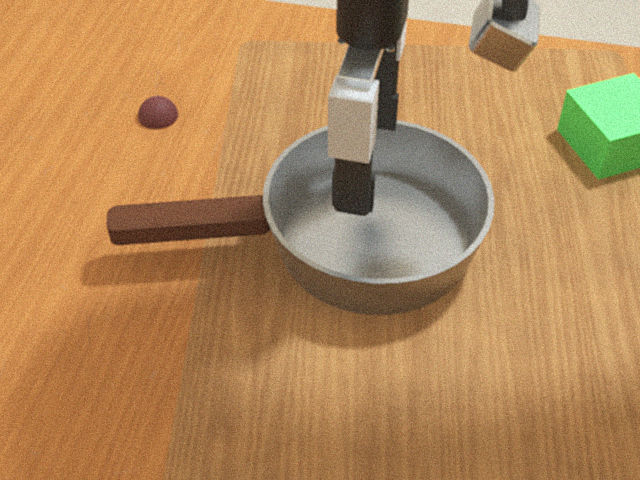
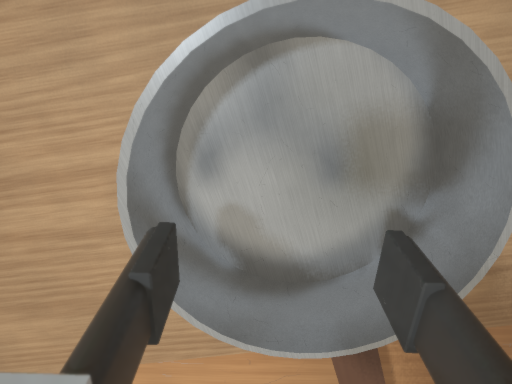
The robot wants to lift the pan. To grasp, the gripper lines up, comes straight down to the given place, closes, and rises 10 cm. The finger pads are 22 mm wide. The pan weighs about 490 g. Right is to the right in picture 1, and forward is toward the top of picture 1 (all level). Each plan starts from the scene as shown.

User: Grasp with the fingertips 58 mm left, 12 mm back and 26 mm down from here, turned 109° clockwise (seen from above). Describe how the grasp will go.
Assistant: It swings in the fingers, since they grip too far from its center of mass.

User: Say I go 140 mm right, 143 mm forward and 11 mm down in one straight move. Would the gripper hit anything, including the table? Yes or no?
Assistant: No

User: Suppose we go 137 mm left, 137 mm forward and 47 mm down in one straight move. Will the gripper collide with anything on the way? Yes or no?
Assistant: Yes
